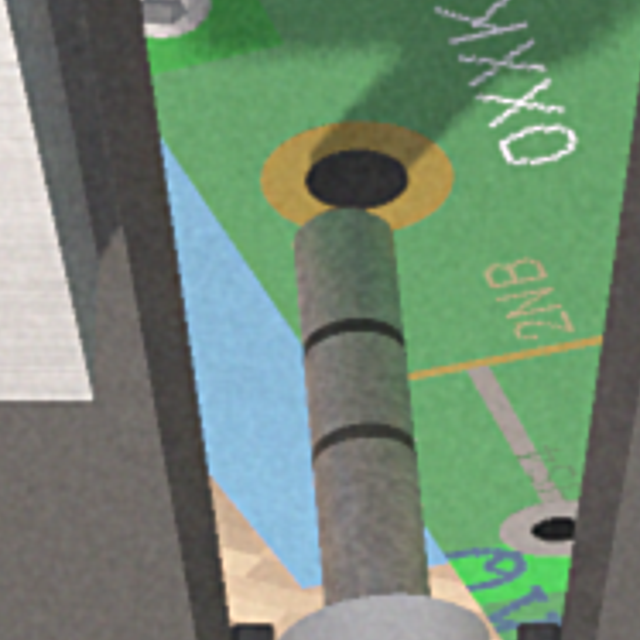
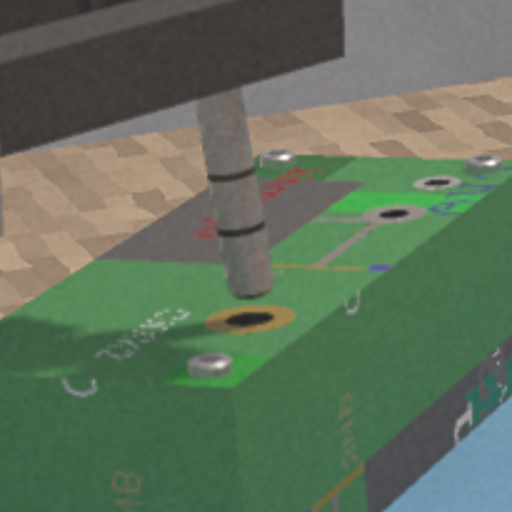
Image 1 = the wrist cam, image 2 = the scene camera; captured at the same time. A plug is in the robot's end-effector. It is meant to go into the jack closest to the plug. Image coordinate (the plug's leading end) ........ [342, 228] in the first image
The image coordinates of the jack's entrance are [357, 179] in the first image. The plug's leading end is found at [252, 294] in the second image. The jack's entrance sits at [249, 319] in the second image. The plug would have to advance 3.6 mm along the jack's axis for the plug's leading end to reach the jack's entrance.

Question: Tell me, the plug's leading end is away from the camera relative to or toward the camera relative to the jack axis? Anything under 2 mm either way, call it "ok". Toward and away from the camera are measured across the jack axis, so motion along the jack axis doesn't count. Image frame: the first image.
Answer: ok

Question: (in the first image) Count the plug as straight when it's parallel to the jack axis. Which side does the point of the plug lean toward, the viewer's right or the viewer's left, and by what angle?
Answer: The viewer's left, 3°

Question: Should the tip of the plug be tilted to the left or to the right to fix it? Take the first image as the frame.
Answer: The tip should be tilted to the right.

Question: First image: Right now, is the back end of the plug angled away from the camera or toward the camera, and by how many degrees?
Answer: Toward the camera, 3 degrees

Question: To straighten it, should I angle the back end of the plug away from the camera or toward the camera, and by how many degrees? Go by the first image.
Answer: Away from the camera, 3 degrees

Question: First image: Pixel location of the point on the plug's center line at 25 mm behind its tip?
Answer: [375, 574]

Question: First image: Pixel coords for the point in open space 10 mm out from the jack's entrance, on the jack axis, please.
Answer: [361, 316]

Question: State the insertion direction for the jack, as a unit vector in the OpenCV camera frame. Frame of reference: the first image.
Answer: [-0.03, -0.94, 0.34]

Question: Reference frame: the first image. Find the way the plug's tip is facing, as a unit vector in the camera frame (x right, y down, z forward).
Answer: [-0.09, -0.92, 0.39]

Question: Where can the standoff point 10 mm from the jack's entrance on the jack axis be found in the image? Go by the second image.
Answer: [243, 247]

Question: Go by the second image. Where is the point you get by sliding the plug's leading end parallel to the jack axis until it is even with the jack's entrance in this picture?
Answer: [255, 320]

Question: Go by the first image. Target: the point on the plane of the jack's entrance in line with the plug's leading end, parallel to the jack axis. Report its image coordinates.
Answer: [341, 179]

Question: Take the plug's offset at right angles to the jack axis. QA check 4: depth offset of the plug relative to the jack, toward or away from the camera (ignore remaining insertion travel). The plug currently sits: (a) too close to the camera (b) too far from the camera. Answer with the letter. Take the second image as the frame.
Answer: a

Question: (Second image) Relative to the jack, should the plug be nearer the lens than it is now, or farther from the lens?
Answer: Farther
